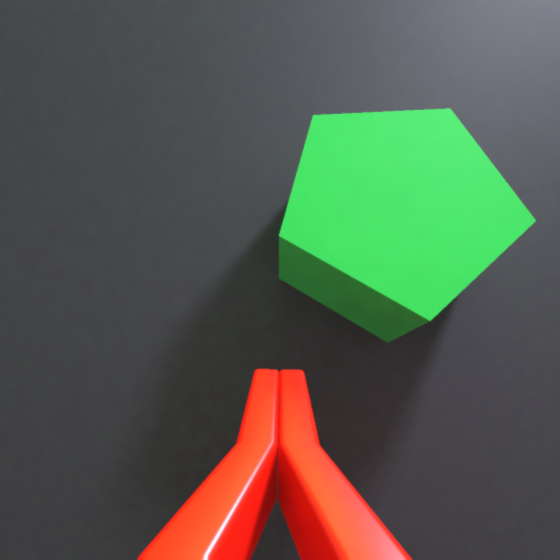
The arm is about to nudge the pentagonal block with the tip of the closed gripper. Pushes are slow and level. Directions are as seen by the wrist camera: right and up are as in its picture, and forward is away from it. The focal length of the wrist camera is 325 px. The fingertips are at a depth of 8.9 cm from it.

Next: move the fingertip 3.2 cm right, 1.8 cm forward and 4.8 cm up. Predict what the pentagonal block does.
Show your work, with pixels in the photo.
The push goes from (278, 398) to (375, 232).
In the photo, it goes mostly up.
The center of mass is at (383, 221).
The push's line passes through the center of mass.
Pushing up, through the center of mass, slides it with almost no turn.
Answer: It slides along with almost no turn.
